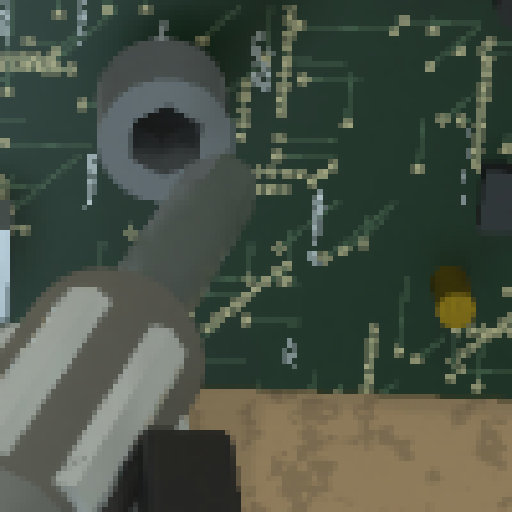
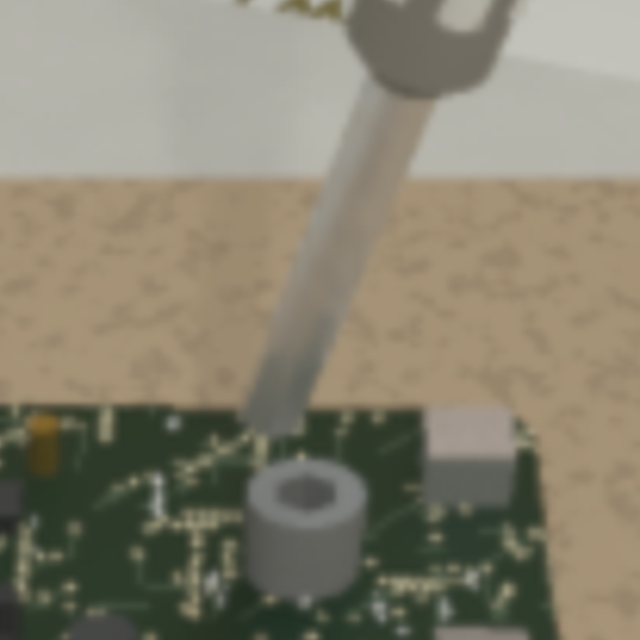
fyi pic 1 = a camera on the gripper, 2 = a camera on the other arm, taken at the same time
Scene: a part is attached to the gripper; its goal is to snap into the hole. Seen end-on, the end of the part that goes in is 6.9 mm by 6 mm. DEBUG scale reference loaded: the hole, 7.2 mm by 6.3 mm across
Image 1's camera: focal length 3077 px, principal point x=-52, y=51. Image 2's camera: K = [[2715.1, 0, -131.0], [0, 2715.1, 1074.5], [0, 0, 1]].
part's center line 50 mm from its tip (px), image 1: x=98, y=378
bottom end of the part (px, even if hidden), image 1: x=222, y=185
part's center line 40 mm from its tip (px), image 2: x=399, y=93
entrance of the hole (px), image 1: x=165, y=141
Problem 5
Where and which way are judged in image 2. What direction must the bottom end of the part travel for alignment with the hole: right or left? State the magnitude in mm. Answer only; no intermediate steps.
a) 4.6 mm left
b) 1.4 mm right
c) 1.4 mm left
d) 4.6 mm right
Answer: d
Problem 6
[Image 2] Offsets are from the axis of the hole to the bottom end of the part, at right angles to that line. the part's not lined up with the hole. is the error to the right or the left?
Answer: to the left
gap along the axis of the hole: 9.3 mm
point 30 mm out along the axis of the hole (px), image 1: x=180, y=298
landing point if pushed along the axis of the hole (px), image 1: x=216, y=140
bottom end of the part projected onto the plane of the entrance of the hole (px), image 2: x=262, y=494
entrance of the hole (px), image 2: x=306, y=493
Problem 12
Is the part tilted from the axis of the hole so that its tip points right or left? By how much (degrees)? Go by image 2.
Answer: left, 15°
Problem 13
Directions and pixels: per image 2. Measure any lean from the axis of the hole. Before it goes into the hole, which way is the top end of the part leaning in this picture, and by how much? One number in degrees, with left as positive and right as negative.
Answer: -15°
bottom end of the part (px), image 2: x=267, y=418
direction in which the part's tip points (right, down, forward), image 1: [0.26, -0.24, 0.93]
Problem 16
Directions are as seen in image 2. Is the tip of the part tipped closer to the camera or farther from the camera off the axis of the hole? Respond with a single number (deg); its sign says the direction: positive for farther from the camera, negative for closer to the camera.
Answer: 8
